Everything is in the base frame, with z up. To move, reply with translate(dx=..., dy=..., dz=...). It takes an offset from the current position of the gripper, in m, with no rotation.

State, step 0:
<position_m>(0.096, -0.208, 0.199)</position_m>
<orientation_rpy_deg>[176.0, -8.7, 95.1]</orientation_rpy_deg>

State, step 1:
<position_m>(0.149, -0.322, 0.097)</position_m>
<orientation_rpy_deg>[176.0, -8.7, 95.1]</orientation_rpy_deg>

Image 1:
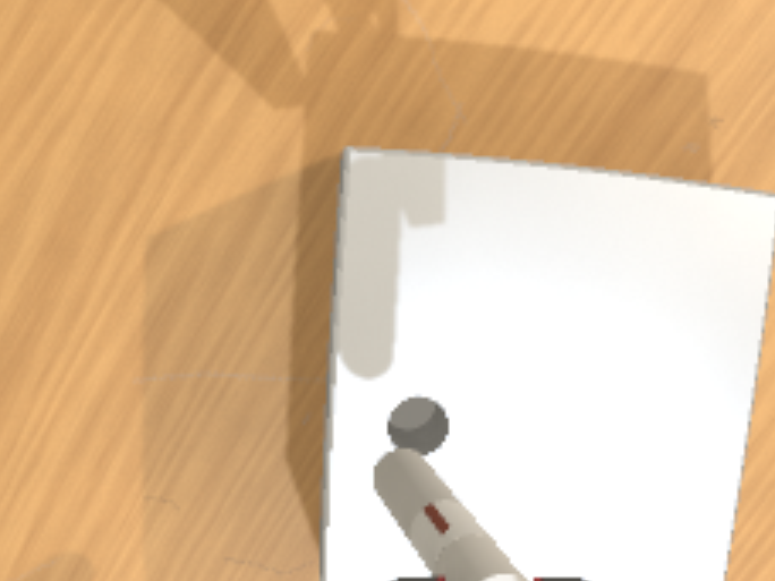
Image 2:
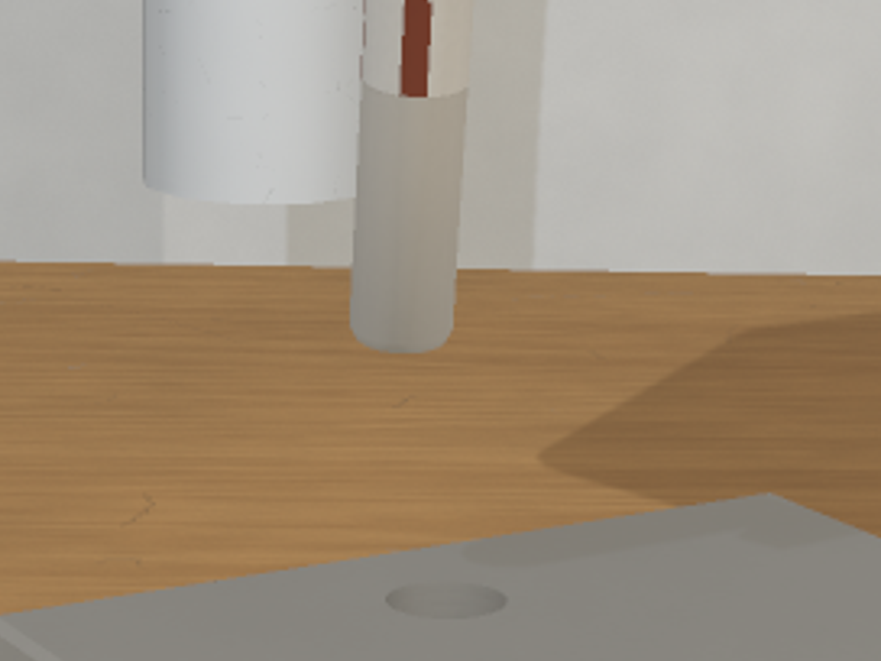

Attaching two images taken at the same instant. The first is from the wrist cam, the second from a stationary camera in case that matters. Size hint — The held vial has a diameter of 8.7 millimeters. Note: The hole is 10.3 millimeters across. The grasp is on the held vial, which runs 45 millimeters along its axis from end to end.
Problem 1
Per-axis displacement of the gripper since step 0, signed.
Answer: (0.053, -0.114, -0.102)
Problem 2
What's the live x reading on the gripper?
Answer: 0.149 m
